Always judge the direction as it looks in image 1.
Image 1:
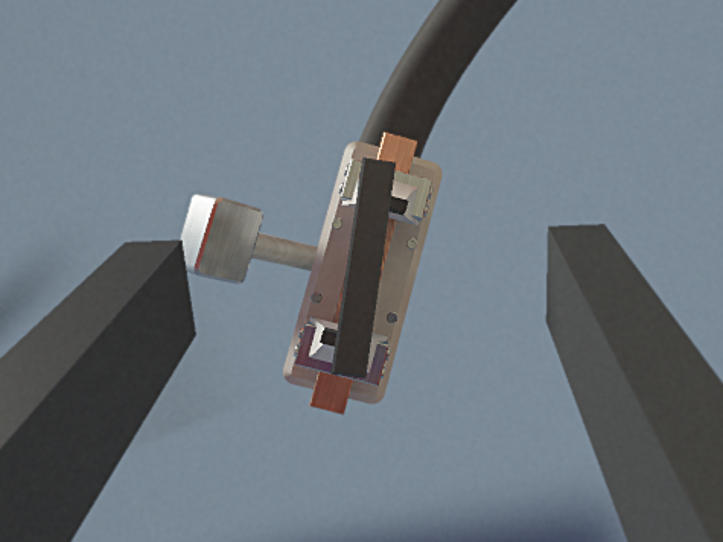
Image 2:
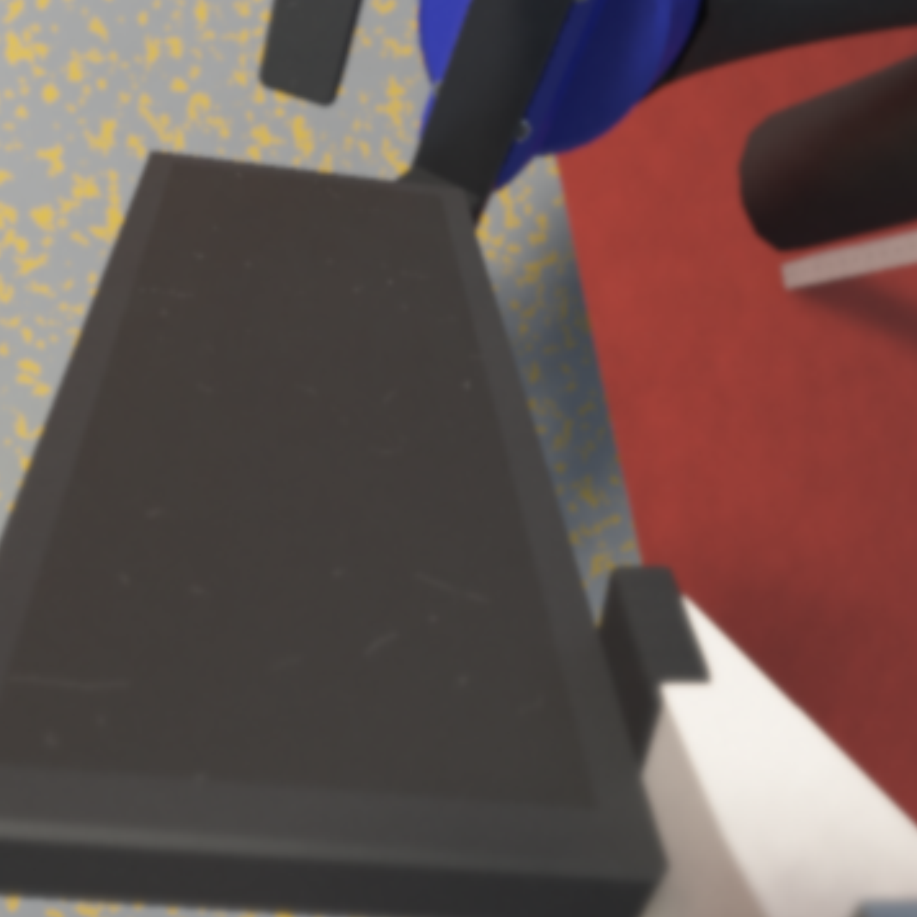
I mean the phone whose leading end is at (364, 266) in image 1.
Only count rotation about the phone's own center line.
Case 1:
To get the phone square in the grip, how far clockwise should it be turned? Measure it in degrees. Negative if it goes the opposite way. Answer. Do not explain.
7.1

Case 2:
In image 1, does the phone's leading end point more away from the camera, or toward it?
Toward
